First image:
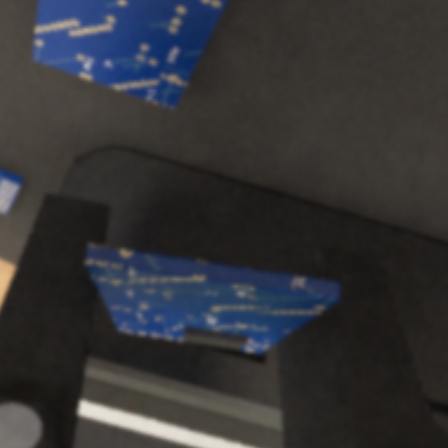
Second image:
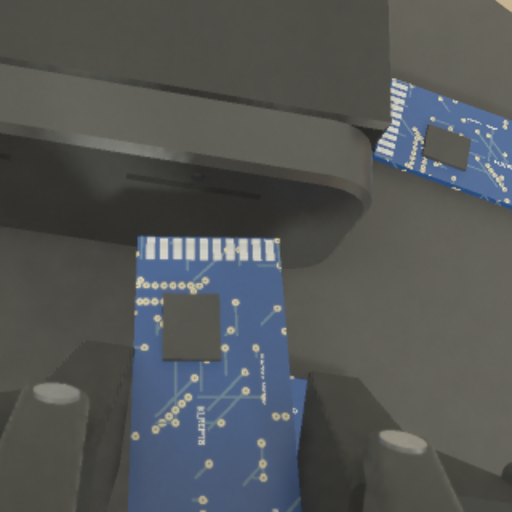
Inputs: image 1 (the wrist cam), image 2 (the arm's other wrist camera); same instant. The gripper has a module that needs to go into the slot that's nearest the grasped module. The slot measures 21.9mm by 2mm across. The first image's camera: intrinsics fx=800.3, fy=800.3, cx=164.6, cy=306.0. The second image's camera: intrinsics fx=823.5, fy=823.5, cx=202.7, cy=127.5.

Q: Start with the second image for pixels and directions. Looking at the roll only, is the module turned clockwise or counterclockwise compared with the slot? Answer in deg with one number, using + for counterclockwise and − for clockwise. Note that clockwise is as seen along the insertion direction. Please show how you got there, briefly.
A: Across its tip, its midline runs from (137, 238) to (278, 240)
Matched to the slot, that would run from (138, 234) to (276, 244)
So it's rolled about 6° counterclockwise
Answer: 6
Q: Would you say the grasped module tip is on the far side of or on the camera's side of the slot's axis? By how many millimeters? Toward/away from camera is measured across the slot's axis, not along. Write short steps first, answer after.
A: The second image: tip at (208, 239), slot at (193, 186)
The first image: tip at (190, 336), slot at (201, 340)
Let g be the gap along the axis, d the offset away from the second image's camera, and s the offset to the right in the second image
s ≈ 3.1 mm
In the second image it looks 7.7 mm out along the axis: 0.89 g + 0.45 d - 0.01 s = 7.7
In the first image it looks -0.6 mm out along the axis: 0.26 g + 0.82 d - 0.51 s = -0.6
Solving: g = 9.6 mm, d = -1.9 mm
Answer: 1.9 mm to the camera's side
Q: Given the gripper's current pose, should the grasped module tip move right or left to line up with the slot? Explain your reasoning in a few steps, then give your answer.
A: Tip at (208, 239), slot at (193, 186)
Gap along the axis ≈ 9.6 mm
Pushed straight in, it lands at (213, 183)
Its miss has a component of 19.3 px right
Scale that way ≈ 6.24 px/mm
Offset = 19.3 / 6.24 = 3.1 mm
Answer: Left
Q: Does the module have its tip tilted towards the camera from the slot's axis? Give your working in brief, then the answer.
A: If it were straight, the module would be seen about 67° from end-on
It's seen about 60° from end-on
Its rear end leans 67 - 60 = 7° towards the camera, so its tip points away from the camera
Answer: No
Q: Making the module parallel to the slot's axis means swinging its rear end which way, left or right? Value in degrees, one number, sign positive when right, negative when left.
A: -6
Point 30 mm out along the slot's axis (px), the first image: (241, 293)
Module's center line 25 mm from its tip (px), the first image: (197, 315)
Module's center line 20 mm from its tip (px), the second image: (211, 365)
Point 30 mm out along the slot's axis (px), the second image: (173, 374)
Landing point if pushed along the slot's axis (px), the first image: (181, 348)
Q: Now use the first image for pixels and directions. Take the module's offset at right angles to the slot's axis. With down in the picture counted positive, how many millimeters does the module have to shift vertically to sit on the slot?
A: -1.4 mm
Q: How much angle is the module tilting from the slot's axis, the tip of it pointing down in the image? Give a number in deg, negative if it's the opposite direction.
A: -6
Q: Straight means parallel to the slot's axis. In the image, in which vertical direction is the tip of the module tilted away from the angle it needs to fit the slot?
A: Up
